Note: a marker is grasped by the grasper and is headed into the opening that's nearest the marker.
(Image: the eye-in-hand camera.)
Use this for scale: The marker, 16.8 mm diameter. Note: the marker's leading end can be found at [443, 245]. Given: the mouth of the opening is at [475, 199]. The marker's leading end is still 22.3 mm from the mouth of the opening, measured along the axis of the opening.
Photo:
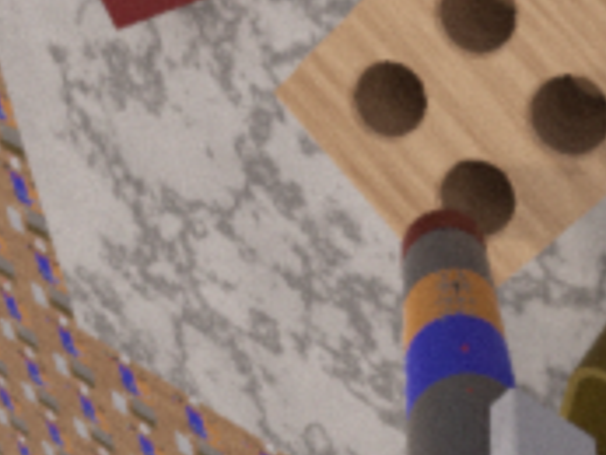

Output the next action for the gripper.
Tilt the marker's tail end 23 degrees left and 3 degrees up in the image, pivoting on its leading end. Move the marker 1.6 mm up in the image. Then push it straight in.
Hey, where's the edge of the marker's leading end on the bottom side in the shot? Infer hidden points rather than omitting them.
[443, 280]
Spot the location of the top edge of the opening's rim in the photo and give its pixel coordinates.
[475, 160]
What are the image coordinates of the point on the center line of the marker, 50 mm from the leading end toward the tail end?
[461, 397]
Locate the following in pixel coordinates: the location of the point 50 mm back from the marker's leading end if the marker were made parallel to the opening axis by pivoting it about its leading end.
[330, 374]
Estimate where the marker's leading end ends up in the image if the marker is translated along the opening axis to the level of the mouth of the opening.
[477, 206]
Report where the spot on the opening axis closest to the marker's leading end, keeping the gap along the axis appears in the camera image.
[441, 237]
